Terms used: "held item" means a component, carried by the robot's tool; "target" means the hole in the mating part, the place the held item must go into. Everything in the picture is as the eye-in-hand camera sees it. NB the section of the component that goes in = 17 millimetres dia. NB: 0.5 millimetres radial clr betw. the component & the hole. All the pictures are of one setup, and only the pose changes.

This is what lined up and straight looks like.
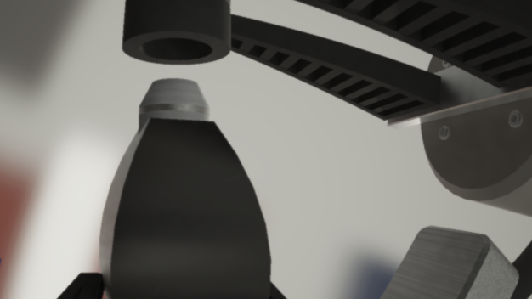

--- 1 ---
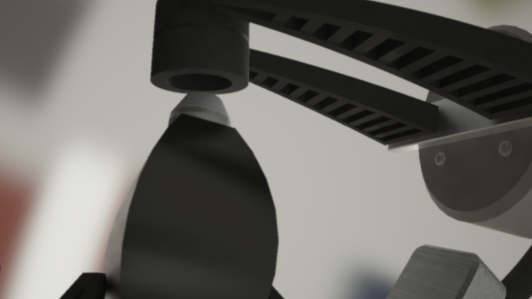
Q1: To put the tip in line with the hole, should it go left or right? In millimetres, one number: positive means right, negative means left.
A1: -1.3

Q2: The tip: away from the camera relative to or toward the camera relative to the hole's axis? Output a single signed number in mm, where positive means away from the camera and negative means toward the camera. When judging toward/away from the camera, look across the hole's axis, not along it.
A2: +4.5

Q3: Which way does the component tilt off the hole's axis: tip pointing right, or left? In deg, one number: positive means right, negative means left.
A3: +6.2

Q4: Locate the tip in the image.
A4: [203, 102]

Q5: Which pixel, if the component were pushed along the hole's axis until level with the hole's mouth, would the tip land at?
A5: [204, 87]

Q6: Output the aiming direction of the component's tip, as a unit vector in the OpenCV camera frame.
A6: [0.13, -0.94, 0.31]

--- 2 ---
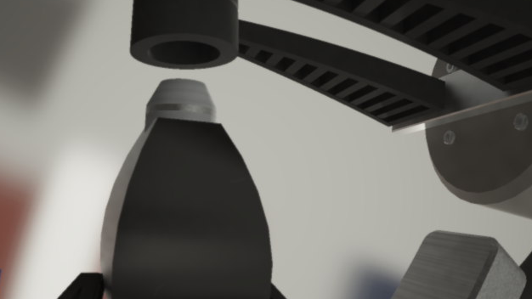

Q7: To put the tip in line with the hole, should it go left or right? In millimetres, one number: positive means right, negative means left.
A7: 0.0

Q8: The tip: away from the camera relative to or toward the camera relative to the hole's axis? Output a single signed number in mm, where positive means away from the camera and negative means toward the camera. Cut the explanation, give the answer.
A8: +0.2

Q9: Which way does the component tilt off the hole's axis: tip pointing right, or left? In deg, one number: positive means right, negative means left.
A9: +2.3

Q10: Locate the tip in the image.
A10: [183, 84]

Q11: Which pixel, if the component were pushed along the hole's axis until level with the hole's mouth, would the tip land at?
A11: [183, 53]

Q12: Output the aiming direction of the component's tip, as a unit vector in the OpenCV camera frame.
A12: [0.06, -1.00, -0.02]

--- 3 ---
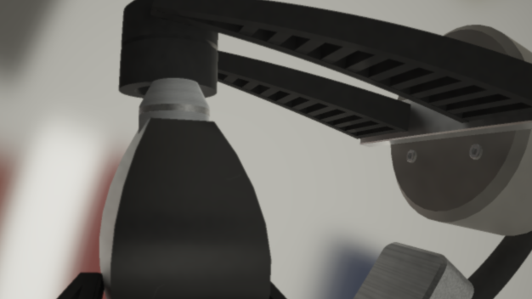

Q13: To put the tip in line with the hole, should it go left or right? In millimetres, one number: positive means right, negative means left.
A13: -1.8

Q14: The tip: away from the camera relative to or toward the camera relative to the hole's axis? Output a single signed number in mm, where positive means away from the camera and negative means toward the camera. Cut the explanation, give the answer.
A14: -12.4

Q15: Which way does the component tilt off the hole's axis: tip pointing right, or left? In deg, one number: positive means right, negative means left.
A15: -0.2

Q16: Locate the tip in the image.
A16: [175, 83]

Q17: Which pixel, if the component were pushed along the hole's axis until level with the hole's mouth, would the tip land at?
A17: [175, 82]

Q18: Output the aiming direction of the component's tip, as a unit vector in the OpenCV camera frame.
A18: [0.02, -1.00, -0.02]

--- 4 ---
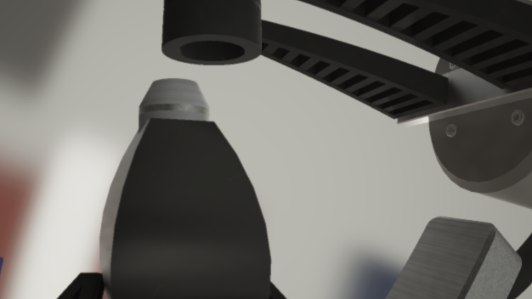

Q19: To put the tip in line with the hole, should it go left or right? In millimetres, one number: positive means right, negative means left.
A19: +9.1

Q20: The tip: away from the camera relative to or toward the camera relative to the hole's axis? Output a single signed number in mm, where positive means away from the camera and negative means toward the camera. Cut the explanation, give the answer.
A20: -8.3

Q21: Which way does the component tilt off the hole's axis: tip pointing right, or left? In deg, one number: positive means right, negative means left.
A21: 0.0

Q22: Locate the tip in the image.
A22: [175, 83]

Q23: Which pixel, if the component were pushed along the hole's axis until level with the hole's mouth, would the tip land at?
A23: [176, 40]

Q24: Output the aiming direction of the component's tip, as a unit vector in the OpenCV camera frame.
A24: [0.02, -1.00, -0.02]

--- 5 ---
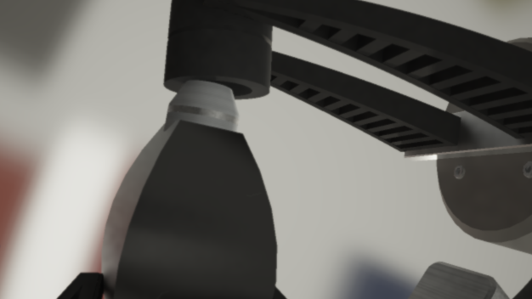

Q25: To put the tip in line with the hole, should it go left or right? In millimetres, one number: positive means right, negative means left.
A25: +1.9

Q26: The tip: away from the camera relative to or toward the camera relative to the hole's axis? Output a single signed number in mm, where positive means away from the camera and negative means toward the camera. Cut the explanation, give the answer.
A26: -5.8

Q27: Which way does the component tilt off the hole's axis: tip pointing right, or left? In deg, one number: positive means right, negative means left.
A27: +6.6

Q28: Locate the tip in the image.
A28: [208, 86]

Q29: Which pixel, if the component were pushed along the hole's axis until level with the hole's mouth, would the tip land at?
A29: [209, 83]

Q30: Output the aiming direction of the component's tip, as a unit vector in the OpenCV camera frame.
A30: [0.18, -0.98, -0.06]

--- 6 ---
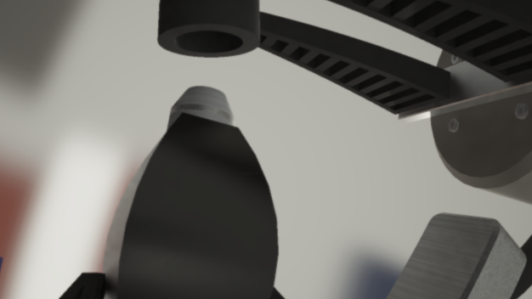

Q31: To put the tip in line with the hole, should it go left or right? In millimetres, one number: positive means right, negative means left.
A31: +0.5

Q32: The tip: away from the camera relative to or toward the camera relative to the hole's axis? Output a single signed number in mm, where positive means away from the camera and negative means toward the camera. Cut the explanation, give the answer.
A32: +5.5

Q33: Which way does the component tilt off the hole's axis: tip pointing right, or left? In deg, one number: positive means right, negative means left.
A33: +8.1

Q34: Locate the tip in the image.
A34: [206, 95]

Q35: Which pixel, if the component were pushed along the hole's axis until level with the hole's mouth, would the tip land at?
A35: [206, 49]

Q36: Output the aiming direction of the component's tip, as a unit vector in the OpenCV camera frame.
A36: [0.15, -0.97, 0.20]

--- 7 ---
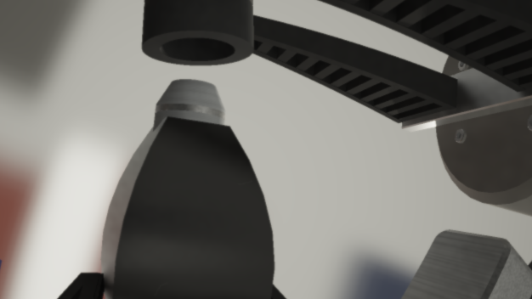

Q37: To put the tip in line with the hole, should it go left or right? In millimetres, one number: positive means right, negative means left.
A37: +0.7

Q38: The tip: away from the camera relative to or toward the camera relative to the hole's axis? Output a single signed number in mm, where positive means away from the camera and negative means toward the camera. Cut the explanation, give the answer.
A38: +3.6

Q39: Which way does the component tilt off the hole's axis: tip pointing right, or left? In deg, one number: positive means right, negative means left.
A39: +5.2

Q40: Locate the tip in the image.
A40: [193, 85]

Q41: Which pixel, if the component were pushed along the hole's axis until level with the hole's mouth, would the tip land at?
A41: [194, 54]

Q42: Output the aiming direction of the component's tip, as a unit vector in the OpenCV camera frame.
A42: [0.11, -0.99, -0.01]
